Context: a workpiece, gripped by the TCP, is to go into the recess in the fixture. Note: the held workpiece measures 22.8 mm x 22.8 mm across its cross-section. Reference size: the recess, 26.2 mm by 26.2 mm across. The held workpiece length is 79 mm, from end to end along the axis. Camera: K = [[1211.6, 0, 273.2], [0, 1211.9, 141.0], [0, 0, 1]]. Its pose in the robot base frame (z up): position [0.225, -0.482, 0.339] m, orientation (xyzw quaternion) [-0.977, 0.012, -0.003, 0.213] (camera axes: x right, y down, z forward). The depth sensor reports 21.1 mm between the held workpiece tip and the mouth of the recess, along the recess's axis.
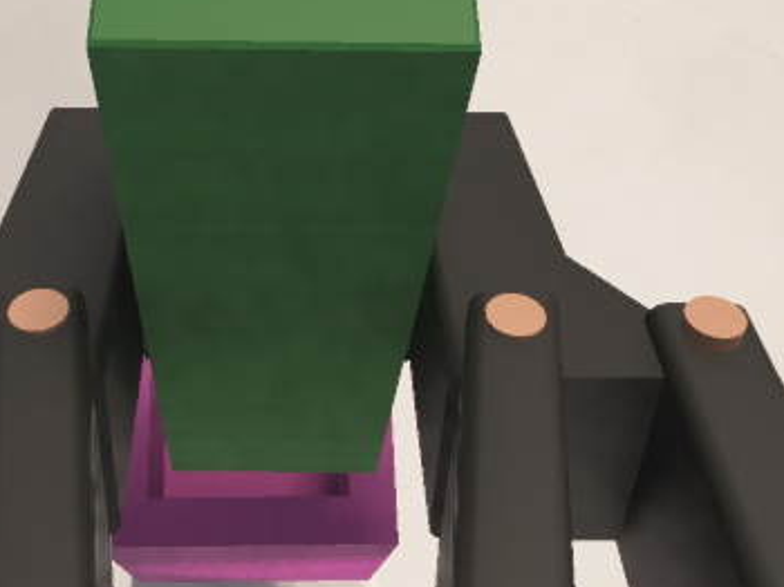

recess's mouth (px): [248, 395]
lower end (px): [274, 376]
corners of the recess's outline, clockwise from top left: [152, 302], [342, 300], [349, 495], [146, 498]
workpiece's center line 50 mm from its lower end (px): [279, 147]
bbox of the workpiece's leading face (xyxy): [172, 287, 375, 474]
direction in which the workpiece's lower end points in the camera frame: [-0.01, 0.54, 0.84]
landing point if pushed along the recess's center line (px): [274, 414]
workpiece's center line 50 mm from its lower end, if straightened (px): [275, 225]
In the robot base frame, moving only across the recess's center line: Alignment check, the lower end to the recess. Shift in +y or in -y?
+y
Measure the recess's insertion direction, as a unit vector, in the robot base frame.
[0.00, 0.00, -1.00]
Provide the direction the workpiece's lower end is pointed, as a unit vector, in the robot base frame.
[-0.01, -0.14, -0.99]
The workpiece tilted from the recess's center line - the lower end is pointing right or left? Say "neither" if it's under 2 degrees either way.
neither
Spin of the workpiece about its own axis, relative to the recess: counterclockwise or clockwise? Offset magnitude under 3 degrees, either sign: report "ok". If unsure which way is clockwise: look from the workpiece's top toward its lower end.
ok
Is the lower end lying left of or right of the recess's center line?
right
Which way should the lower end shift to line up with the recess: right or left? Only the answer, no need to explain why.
left
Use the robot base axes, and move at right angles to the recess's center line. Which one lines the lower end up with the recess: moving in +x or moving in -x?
-x
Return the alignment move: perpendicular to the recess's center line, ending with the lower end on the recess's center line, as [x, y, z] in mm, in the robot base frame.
[-3.5, 2.6, 0.0]
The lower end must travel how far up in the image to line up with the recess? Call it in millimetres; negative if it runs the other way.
2.5
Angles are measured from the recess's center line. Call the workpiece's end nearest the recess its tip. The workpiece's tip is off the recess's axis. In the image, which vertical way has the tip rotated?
Down
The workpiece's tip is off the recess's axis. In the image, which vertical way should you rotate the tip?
Up
